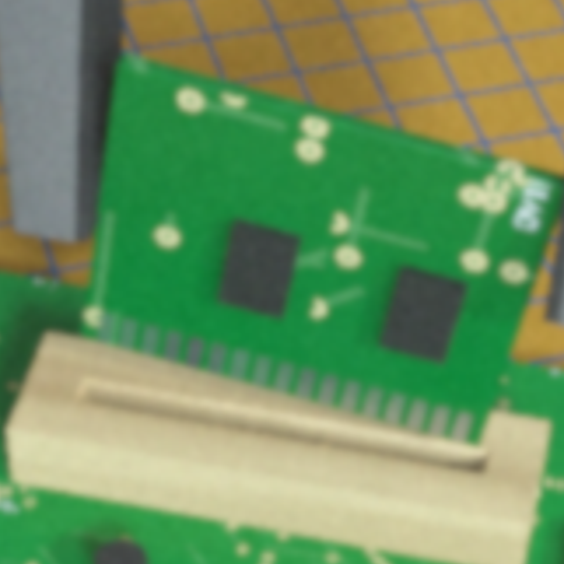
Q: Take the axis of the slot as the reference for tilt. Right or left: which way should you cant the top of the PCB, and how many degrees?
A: Left, 8 degrees
